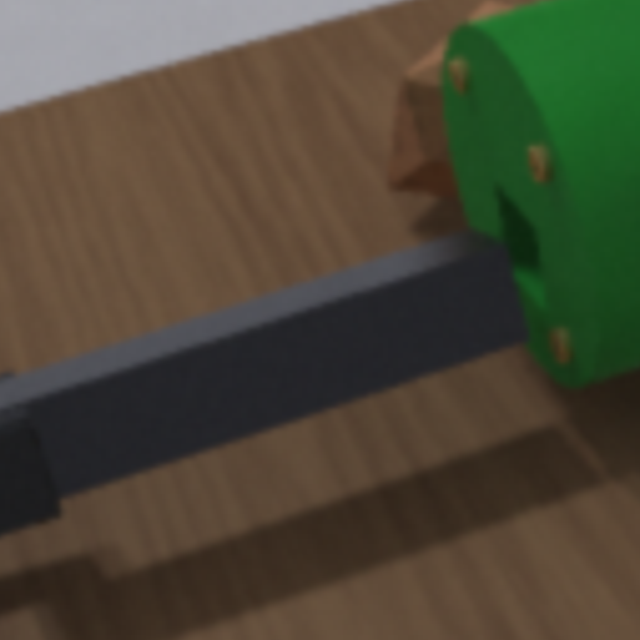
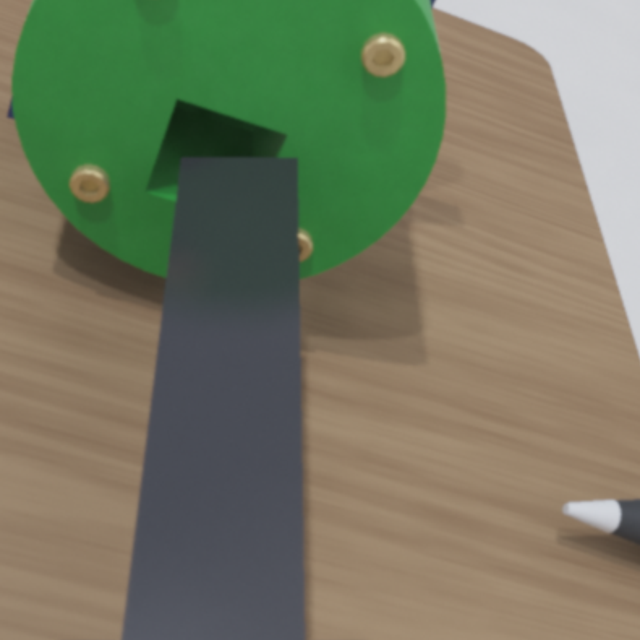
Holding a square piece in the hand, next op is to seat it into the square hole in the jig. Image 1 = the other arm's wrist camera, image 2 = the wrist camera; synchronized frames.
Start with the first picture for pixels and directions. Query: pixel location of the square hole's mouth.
(521, 248)
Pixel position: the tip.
(501, 283)
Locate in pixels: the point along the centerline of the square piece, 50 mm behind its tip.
(226, 374)
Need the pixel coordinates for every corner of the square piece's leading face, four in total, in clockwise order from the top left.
(473, 227), (506, 243), (531, 340), (497, 320)
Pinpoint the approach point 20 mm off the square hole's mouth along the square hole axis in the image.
(414, 283)
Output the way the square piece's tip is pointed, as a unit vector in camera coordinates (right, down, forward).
[0.90, -0.29, 0.33]
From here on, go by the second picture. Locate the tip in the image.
(241, 206)
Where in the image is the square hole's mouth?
(214, 163)
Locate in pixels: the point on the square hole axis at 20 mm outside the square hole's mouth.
(208, 240)
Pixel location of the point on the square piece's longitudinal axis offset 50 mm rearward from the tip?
(229, 442)
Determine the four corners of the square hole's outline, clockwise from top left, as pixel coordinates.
(176, 98), (288, 134), (249, 223), (144, 191)
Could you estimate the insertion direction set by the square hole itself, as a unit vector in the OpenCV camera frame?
[0.00, -0.68, 0.73]
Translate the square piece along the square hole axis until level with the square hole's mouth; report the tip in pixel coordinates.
(242, 183)
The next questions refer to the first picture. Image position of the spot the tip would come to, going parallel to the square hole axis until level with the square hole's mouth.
(534, 272)
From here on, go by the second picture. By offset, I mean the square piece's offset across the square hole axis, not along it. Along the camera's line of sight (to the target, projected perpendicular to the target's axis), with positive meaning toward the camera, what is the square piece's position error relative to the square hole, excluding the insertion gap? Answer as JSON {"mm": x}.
{"mm": -3.3}
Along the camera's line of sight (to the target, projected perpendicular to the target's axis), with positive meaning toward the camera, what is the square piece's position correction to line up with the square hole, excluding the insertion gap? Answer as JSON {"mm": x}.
{"mm": 3.3}
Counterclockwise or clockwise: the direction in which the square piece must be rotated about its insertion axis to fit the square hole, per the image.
clockwise
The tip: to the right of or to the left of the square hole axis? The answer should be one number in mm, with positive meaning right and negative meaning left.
4.5
